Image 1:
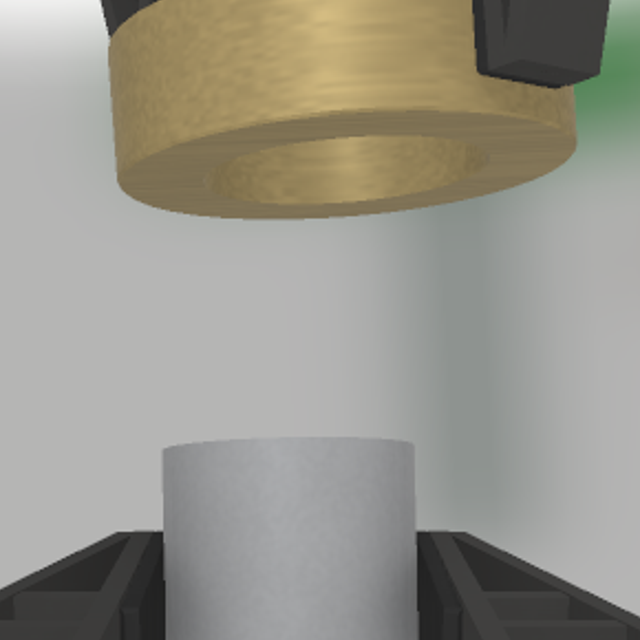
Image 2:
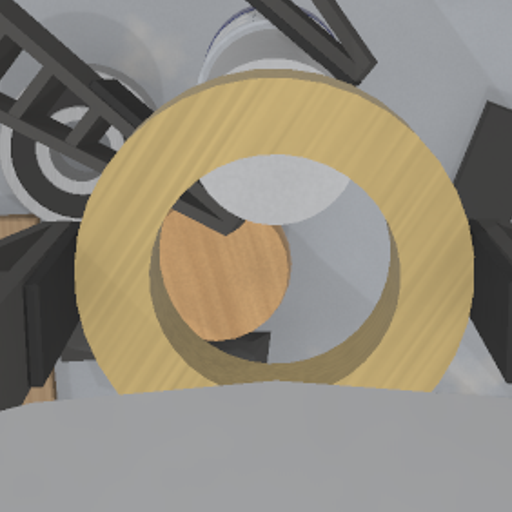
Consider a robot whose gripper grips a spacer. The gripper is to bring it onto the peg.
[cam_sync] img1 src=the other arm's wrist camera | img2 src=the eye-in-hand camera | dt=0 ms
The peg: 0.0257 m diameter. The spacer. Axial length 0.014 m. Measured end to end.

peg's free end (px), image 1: [288, 448]
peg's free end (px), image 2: [275, 143]
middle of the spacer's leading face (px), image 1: [346, 172]
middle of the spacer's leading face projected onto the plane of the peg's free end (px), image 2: [274, 199]
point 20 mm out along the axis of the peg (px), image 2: [275, 172]
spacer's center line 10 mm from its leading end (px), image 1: [339, 77]
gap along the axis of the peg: 29 mm
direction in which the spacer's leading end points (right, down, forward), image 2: [-0.02, -0.24, 0.97]
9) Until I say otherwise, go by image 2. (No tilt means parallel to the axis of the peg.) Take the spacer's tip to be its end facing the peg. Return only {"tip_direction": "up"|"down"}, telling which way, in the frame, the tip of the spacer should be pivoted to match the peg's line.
{"tip_direction": "up"}
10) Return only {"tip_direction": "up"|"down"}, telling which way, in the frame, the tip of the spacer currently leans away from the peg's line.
{"tip_direction": "down"}
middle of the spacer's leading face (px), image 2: [275, 253]
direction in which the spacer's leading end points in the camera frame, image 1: [0.07, 1.00, 0.04]
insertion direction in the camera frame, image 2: [-0.02, -0.30, 0.96]
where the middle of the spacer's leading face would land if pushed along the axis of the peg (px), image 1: [352, 451]
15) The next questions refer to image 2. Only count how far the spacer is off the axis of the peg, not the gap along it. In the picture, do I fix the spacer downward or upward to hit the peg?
Fix it upward in the picture.
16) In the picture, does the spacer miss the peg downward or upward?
It misses downward in the picture.
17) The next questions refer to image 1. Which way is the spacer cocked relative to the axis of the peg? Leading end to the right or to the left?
right
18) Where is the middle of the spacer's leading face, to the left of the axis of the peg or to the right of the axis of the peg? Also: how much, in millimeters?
right, 7 mm
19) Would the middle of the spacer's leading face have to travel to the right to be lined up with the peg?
no
